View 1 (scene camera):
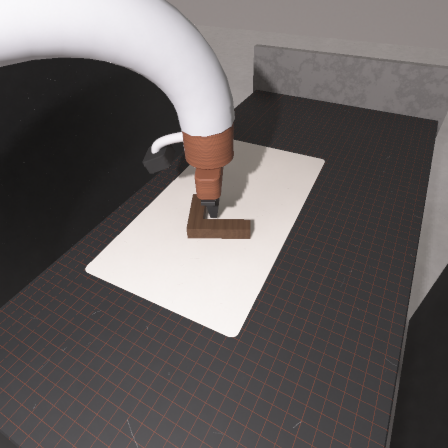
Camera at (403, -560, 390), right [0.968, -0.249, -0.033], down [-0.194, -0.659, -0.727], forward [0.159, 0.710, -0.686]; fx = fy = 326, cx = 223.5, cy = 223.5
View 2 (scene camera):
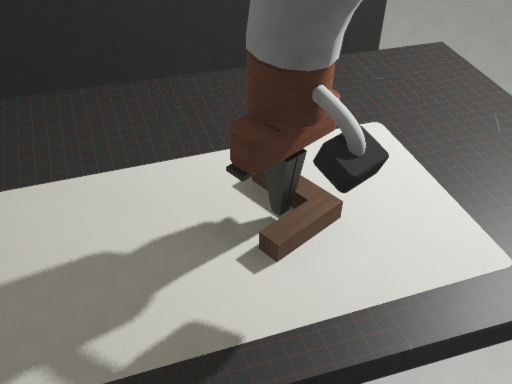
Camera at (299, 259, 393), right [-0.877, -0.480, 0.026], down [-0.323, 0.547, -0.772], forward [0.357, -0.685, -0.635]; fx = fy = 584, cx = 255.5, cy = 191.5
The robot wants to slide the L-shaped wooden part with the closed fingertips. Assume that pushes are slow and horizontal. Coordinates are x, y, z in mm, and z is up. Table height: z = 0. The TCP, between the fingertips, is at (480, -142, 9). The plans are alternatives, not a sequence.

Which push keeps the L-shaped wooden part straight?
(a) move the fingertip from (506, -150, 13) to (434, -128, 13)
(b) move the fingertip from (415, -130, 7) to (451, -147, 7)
(b)

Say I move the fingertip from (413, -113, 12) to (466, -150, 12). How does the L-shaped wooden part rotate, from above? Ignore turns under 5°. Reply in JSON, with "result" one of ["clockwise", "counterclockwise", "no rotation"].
{"result": "no rotation"}

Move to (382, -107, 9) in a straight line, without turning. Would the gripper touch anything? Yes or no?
Yes

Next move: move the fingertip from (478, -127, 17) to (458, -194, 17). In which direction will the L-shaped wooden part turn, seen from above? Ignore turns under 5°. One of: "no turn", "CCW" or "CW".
no turn

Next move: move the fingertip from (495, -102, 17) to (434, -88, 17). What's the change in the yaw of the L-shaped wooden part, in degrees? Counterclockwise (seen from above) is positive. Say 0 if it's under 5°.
34

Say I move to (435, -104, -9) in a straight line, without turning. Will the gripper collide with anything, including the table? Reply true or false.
true

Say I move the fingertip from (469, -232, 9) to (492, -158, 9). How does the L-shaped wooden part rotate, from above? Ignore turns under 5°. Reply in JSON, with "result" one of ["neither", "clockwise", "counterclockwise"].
{"result": "counterclockwise"}

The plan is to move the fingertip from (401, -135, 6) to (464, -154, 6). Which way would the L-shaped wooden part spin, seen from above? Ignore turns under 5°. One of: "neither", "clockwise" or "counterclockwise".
neither

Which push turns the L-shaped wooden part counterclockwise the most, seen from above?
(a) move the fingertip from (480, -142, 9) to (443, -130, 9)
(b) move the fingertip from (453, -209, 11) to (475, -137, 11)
(a)

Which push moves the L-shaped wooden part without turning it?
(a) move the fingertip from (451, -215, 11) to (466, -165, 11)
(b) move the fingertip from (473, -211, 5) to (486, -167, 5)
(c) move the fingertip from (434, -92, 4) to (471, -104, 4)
(a)

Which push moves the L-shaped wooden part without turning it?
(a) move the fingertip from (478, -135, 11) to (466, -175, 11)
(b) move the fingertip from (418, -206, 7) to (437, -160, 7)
(a)
